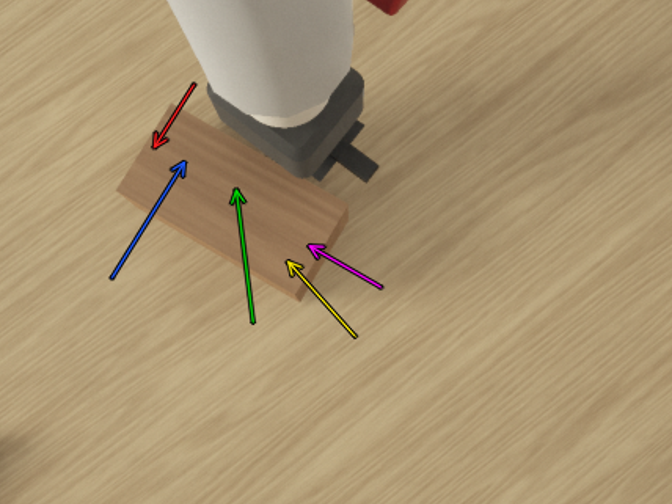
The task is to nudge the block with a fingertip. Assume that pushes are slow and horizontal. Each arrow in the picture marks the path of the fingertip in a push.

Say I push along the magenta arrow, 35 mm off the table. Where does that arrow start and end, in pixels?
From (381, 287) to (309, 246)

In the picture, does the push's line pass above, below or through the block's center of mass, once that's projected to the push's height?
Through it

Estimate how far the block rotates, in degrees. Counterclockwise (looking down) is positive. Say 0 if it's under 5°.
0
